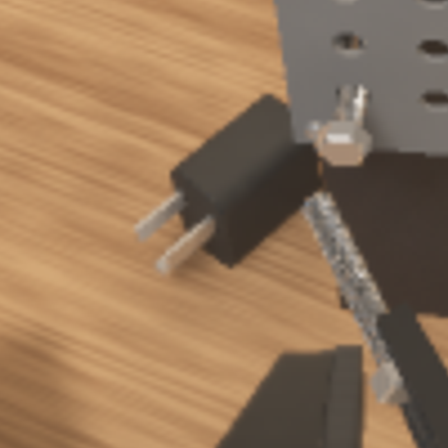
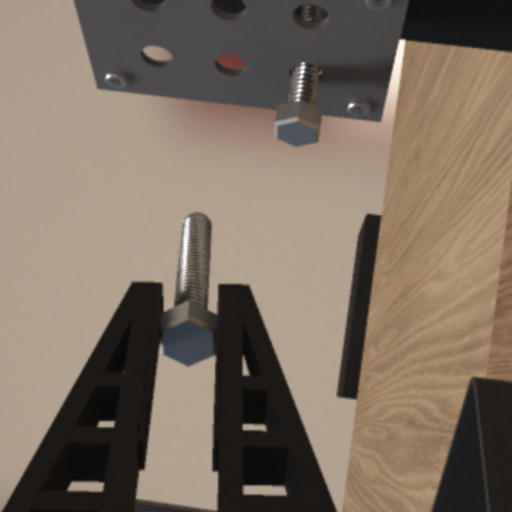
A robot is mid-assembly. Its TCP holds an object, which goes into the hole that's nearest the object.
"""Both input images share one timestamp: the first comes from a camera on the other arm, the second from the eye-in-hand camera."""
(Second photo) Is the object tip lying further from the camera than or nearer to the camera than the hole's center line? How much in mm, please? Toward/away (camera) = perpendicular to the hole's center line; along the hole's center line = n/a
nearer, 0.4 mm
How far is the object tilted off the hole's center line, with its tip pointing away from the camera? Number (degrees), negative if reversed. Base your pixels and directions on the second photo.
34
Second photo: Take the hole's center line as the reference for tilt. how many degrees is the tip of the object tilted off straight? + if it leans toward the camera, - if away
-34°
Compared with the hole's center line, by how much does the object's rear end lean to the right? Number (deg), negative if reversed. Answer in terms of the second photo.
3
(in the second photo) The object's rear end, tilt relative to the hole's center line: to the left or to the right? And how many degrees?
right, 3°
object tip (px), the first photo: (316,202)
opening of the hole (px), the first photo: (348,44)
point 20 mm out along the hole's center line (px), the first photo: (331,123)
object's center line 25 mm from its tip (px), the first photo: (373,318)
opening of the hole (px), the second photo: (230,65)
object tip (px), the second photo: (197,224)
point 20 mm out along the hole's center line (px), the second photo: (215,145)
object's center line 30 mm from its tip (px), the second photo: (190,310)
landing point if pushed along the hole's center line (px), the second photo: (227,63)
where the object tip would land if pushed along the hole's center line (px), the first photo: (350,42)
